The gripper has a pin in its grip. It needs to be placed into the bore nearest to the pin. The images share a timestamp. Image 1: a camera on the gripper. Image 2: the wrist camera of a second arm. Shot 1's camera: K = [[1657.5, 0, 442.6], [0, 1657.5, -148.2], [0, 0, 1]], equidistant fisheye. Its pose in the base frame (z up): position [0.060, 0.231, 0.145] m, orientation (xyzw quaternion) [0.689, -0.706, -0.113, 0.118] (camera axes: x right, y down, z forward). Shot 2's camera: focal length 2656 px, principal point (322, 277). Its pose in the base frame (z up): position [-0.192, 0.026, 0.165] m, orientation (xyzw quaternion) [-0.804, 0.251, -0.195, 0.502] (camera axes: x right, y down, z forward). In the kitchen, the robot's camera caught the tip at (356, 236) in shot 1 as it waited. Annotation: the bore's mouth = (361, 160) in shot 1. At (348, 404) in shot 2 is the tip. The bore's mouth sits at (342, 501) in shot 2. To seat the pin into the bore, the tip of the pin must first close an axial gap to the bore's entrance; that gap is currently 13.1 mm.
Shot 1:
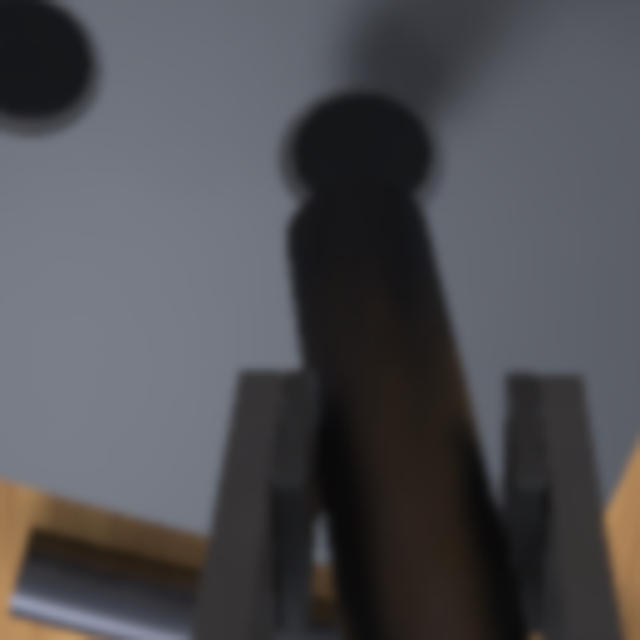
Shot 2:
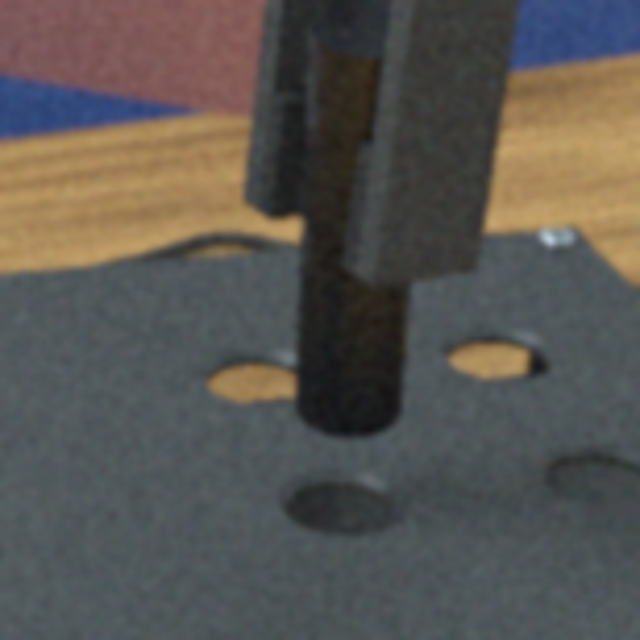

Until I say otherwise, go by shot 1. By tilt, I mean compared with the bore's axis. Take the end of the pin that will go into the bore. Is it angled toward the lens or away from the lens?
Toward the lens
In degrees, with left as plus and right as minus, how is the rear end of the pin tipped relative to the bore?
-9°
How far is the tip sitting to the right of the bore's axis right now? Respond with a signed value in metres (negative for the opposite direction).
0.000
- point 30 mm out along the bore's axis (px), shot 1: (349, 346)
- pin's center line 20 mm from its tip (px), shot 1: (387, 396)
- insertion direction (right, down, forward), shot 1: [-0.01, -0.32, 0.95]
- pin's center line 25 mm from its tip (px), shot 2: (357, 230)
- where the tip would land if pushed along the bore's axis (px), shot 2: (341, 502)
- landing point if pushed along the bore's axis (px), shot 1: (361, 163)
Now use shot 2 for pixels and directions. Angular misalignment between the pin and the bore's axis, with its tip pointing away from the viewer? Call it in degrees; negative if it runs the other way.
12
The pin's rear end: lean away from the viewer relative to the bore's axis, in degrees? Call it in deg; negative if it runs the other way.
-12
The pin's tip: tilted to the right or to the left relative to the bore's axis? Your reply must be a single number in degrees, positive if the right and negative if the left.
1
